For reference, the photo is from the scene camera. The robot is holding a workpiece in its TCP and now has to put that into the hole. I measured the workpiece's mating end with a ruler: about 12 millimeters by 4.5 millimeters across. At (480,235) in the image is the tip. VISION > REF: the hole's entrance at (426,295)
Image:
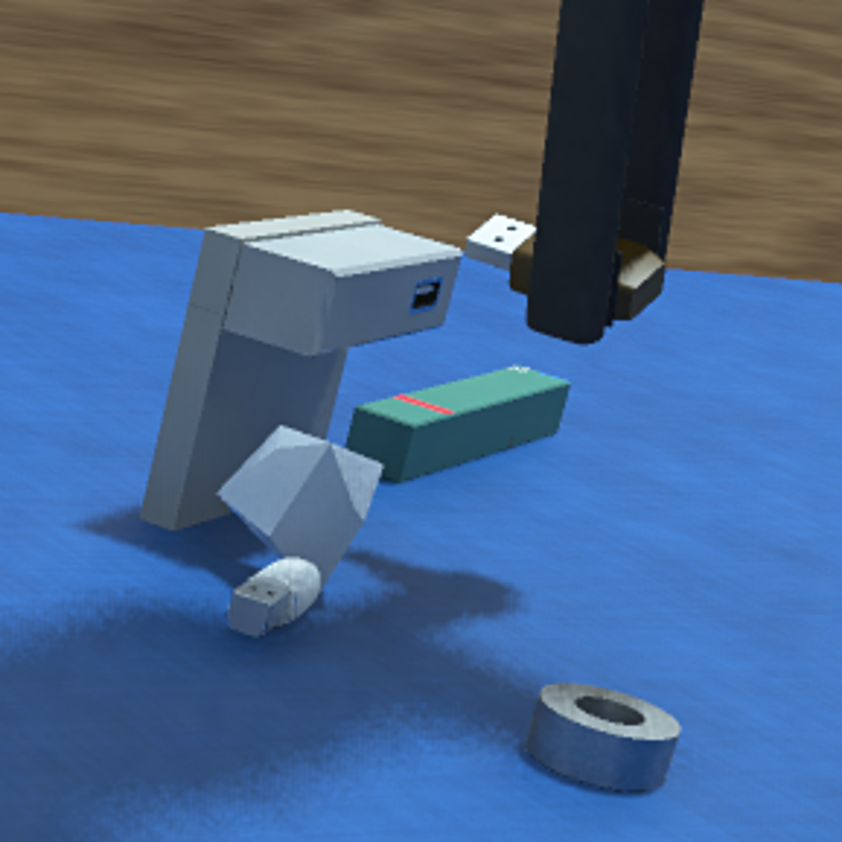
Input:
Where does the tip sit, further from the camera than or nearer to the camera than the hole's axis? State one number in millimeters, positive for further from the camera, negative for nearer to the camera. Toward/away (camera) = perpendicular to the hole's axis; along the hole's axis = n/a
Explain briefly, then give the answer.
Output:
Tip at (480,235), hole at (426,295)
Gap along the axis ≈ 9.1 mm
Pushed straight in, it lands at (441,224)
Its miss has a component of 7.9 px nearer to the camera
Scale that way ≈ 1.7 px/mm
Offset = 7.9 / 1.7 = 4.6 mm
Final answer: -4.6
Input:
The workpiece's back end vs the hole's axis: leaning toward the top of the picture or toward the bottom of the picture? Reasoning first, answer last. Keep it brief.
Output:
Tip at (480,235)
30 mm back along its center line: (609,278)
If it were straight, that would be at (615,273)
The difference has a component of 6.7 px toward the bottom of the picture
At about 5.05 px/mm, that's 6.7 / 5.05 = 1.3 mm
Its back end leans asin(1.3 / 30) = 2° that way, so its tip points toward the top of the picture
Final answer: Down
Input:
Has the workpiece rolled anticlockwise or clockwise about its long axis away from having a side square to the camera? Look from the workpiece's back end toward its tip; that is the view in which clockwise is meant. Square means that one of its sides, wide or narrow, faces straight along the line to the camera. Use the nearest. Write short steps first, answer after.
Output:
Across its tip, its midline runs from (479,244) to (481,225)
Square to the camera, that would run from (476,245) to (484,224)
So it's rolled about 35° anticlockwise
Final answer: Anticlockwise
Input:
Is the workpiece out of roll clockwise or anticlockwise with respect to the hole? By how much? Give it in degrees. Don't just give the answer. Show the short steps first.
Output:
Across its tip, its midline runs from (479,244) to (481,225)
Matched to the hole, that would run from (477,245) to (483,224)
So it's rolled about 24° anticlockwise
Final answer: 24° anticlockwise
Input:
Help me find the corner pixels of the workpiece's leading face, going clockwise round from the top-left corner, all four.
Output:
(466,238), (496,213), (495,232), (464,257)
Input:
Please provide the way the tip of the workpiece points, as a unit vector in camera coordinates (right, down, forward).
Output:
[-0.75, -0.39, 0.53]
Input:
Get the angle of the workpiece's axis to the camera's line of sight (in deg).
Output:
66
